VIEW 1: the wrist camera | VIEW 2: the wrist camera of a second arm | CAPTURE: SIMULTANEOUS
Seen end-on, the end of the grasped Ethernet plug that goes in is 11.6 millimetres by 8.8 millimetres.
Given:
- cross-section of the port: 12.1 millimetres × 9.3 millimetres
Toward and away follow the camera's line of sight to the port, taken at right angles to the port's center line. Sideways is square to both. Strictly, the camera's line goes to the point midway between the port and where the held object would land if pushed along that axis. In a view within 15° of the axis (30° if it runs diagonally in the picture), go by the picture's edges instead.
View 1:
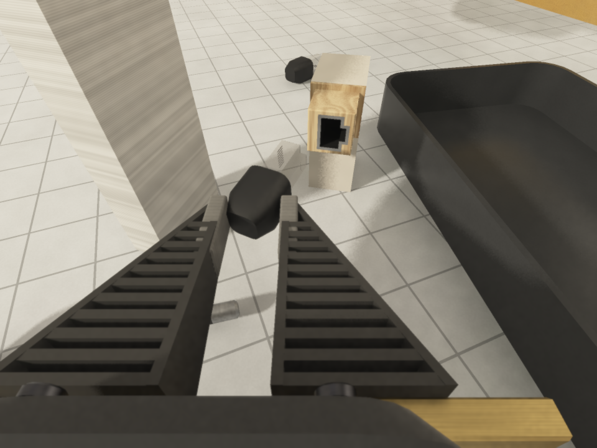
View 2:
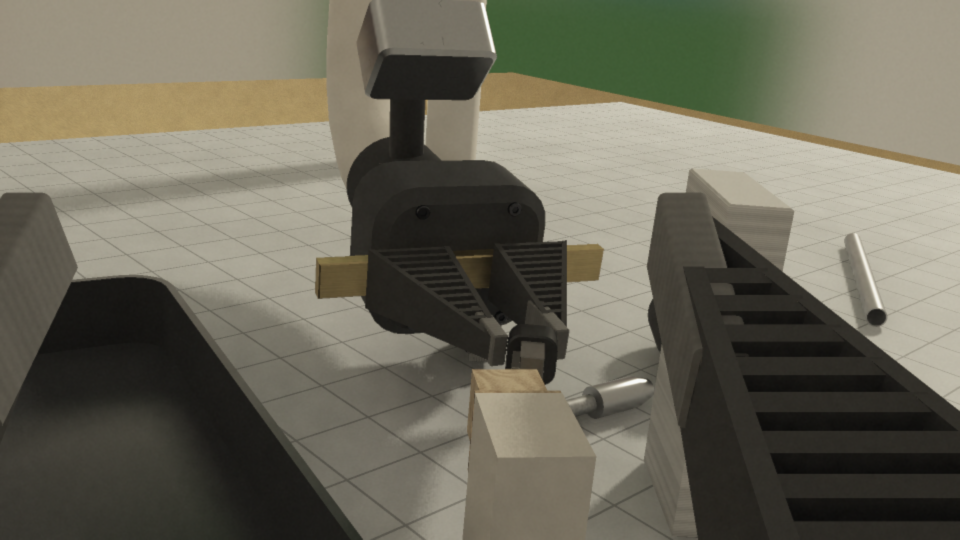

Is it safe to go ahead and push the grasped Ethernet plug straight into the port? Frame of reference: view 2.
Not yet. Tilt the grasped Ethernet plug's rear end 9 degrees to the left and 12 degrees toward the viewer, pivoting on its leading end. Shift the grasped Ethernet plug 9.4 mm to the left and 5.6 mm toward the viewer. Then guide it straight in.
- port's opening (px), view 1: (329, 133)
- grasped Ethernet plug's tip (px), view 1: (292, 155)
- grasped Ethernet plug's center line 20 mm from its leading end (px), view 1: (263, 195)
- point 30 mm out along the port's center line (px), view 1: (316, 187)
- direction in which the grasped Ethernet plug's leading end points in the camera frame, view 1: [0.43, -0.73, 0.53]
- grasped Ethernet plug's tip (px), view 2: (530, 377)
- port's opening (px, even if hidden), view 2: (501, 399)
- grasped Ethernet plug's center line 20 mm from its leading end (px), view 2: (531, 355)
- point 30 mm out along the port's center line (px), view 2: (482, 351)
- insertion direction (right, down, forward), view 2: [0.16, 0.33, -0.93]
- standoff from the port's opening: 14.6 mm
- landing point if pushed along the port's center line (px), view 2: (542, 402)
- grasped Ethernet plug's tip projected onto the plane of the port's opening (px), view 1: (300, 132)
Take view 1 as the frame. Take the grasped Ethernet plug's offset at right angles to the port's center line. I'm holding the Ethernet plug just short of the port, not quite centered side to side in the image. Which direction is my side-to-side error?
Leftward.
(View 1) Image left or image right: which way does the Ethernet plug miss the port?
Image left
